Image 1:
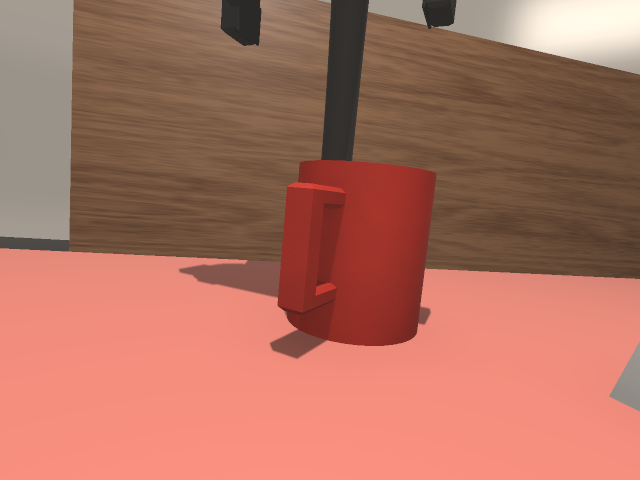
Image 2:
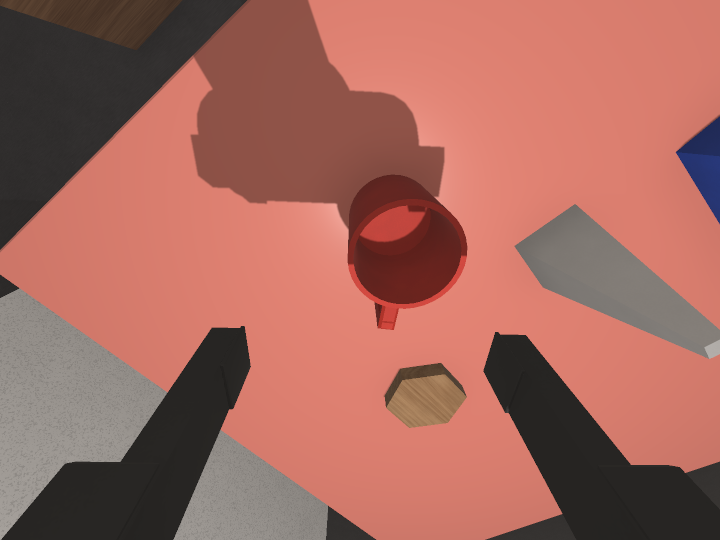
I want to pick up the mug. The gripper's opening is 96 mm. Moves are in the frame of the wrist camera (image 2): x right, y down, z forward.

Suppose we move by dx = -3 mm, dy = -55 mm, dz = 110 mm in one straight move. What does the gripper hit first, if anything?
The mug

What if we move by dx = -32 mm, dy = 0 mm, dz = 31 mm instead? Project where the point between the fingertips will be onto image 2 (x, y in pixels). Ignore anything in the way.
(303, 333)

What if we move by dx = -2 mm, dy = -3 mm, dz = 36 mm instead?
(363, 325)
